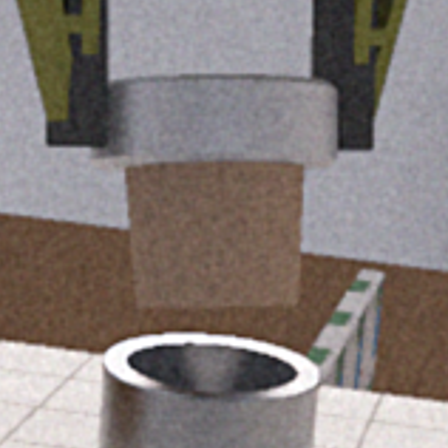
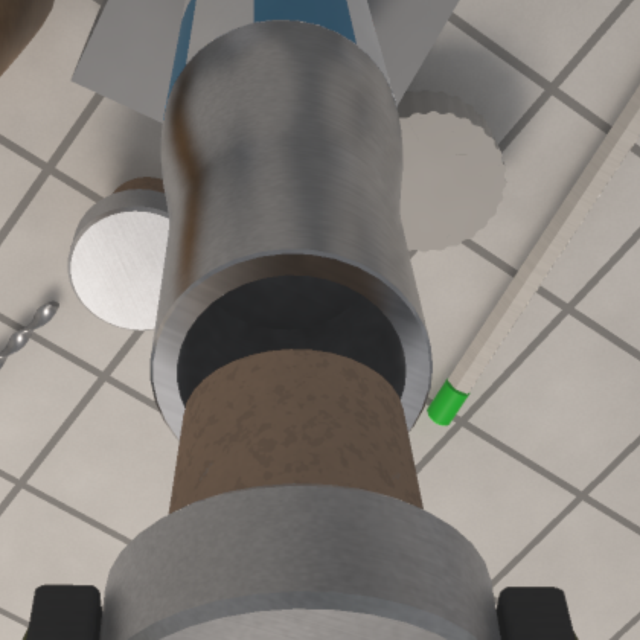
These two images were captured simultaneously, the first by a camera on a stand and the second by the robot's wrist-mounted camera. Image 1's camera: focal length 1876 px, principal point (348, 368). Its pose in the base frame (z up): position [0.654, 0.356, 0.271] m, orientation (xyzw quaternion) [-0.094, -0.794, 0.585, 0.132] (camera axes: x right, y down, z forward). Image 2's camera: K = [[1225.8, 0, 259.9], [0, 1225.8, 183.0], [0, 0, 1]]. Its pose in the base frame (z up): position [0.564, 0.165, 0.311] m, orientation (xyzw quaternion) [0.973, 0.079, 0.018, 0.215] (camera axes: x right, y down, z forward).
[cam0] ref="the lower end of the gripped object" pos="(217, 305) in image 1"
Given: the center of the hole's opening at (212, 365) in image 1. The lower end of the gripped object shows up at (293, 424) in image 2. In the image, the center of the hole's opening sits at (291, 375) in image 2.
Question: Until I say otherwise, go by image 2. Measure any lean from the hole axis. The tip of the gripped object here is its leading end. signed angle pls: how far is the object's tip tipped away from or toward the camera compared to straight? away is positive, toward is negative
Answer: -15°
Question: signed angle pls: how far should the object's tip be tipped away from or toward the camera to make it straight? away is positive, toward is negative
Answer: +15°
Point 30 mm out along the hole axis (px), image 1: (228, 177)
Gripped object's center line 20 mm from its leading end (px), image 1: (214, 175)
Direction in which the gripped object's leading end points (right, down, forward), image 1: [0.02, 1.00, 0.05]
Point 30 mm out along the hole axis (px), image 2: (298, 548)
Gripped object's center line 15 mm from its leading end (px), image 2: (296, 539)
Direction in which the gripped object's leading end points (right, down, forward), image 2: [0.00, -0.64, 0.77]
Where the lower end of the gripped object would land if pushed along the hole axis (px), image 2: (291, 375)
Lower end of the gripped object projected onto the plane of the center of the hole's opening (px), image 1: (212, 365)
